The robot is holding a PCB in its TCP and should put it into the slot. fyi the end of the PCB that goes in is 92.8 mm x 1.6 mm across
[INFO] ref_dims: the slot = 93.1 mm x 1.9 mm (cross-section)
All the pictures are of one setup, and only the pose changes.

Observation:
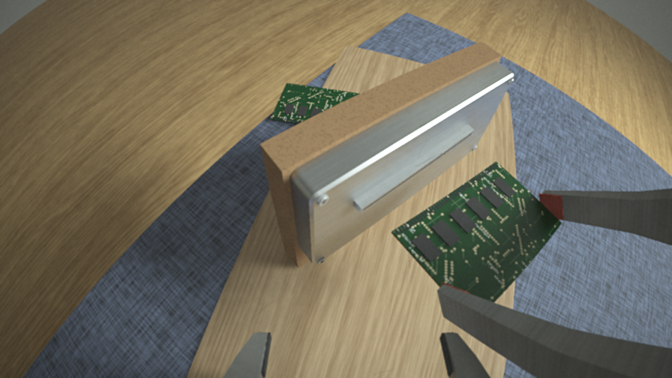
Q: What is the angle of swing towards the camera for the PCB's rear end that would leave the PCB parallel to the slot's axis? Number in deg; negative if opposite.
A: -6
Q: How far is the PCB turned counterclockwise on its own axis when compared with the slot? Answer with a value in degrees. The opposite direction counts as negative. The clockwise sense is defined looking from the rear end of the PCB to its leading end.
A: -5
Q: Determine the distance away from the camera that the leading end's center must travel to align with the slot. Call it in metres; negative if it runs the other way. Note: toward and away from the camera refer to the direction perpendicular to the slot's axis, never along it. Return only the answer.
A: -0.003
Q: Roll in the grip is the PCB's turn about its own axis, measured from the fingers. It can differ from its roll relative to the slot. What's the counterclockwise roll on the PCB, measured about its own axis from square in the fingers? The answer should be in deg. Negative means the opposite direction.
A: 0
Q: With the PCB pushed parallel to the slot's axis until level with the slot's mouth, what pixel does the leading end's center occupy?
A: (426, 167)

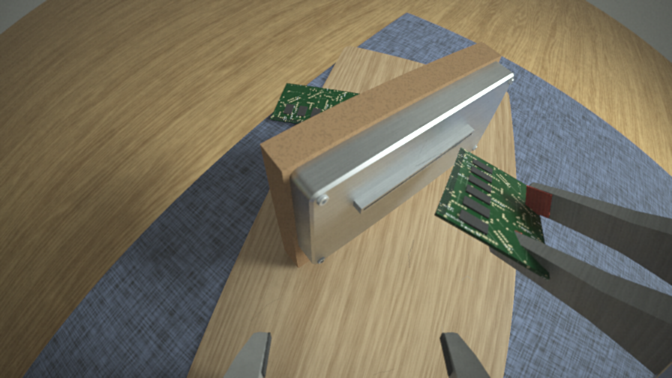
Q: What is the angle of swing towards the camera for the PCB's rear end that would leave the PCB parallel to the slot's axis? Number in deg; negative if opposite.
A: 14
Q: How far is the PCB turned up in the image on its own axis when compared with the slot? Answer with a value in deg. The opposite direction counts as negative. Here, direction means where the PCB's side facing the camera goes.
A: 27
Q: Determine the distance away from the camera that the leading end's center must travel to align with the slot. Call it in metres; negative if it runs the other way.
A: 0.009
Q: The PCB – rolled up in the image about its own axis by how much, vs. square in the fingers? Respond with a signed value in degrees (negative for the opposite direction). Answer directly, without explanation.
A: 27
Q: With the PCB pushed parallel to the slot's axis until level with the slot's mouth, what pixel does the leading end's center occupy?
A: (431, 154)

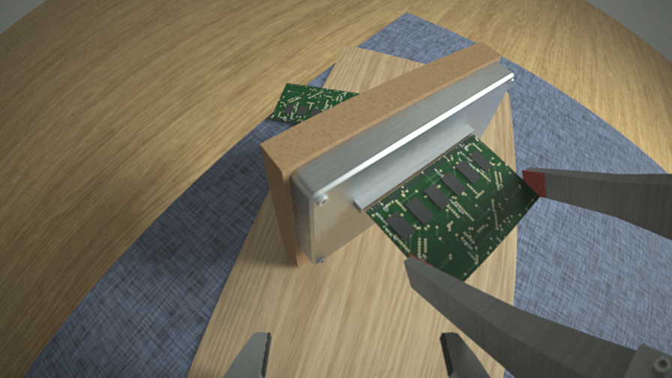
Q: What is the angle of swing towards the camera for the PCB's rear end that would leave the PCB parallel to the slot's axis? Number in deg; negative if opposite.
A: 0
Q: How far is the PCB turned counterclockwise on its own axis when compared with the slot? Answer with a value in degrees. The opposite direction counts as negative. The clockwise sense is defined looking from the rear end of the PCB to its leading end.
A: 0
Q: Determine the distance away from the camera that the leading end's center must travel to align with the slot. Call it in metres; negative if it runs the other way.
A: 0.000
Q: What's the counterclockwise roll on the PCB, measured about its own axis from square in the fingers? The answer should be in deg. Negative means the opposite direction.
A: 0
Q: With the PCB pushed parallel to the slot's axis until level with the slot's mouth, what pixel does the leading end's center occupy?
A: (425, 166)

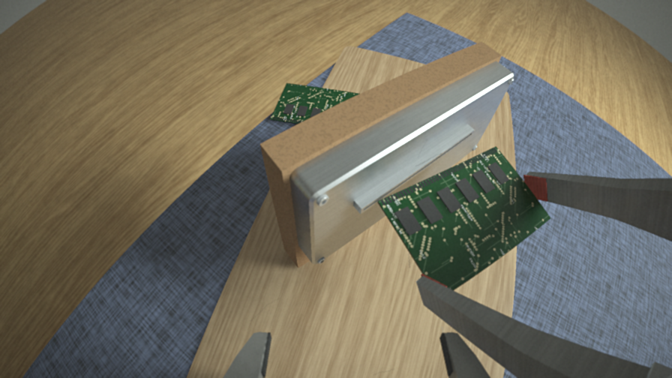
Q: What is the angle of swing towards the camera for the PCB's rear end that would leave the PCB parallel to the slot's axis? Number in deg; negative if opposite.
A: -5
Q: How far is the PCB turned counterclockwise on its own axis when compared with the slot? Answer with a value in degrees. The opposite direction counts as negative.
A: 0
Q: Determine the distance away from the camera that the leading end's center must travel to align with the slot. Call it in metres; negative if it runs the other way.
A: -0.007
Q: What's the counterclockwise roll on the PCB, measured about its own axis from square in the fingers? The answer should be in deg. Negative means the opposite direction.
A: 0
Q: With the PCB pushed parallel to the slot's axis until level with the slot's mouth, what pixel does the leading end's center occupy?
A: (434, 161)

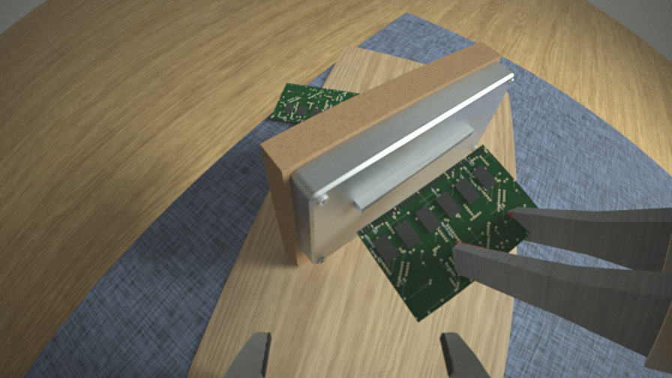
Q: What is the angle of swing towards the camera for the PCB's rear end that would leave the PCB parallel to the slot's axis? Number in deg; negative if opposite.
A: -3
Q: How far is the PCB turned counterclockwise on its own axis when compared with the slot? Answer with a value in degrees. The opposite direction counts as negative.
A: 16
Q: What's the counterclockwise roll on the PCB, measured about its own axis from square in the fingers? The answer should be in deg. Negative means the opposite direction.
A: 26
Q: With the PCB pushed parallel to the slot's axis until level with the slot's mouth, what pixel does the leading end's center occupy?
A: (415, 177)

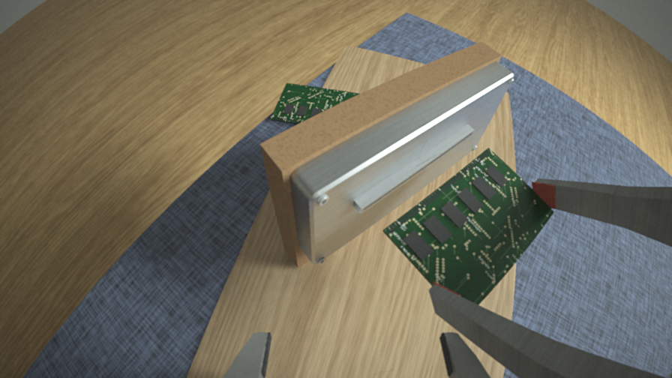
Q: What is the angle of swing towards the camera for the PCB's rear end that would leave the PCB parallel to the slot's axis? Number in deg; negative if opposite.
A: 0
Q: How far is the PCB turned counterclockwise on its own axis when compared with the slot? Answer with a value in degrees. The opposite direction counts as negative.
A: 0
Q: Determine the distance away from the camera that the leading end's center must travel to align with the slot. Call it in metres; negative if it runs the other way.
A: 0.000
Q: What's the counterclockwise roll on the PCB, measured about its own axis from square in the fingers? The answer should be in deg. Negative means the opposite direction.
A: 0
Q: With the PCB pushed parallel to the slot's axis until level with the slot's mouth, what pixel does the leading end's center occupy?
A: (425, 166)
